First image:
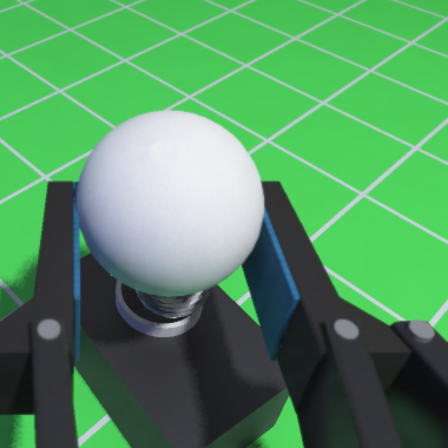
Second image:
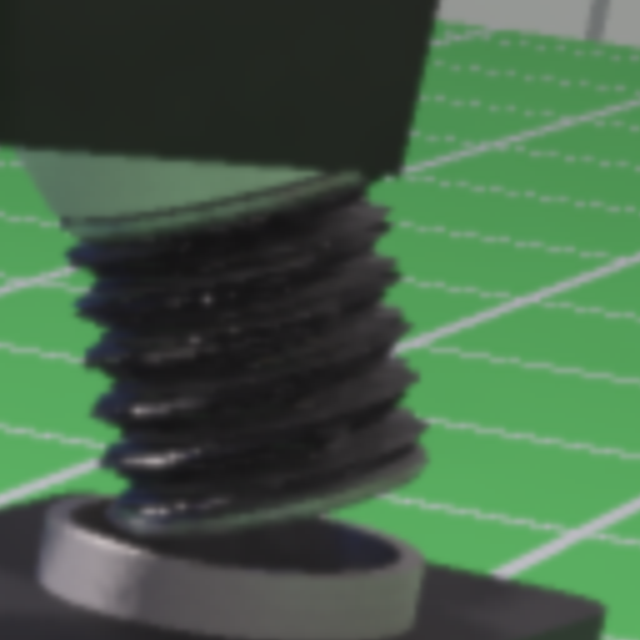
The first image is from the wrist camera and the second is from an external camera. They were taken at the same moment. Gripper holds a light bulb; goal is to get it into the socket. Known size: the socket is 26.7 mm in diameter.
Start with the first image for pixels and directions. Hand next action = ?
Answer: Swing the light bulb's rear end 5° to the right and 18° away from the viewer, pivoting on its lower end. Move the light bulb 3 mm to the left and 1 mm toward the viewer. Then guide it straight in.
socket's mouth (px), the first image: [159, 290]
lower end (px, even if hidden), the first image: [171, 282]
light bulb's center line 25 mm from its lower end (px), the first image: [170, 251]
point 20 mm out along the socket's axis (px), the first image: [166, 251]
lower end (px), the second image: [269, 498]
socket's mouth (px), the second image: [234, 534]
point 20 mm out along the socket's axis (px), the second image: [276, 287]
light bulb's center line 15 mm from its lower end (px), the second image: [240, 313]
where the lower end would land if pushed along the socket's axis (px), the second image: [261, 545]
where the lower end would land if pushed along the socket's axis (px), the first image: [170, 289]
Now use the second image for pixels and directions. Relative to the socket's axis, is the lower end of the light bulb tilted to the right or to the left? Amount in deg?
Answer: 18° right
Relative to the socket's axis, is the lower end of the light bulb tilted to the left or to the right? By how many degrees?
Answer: 18° right
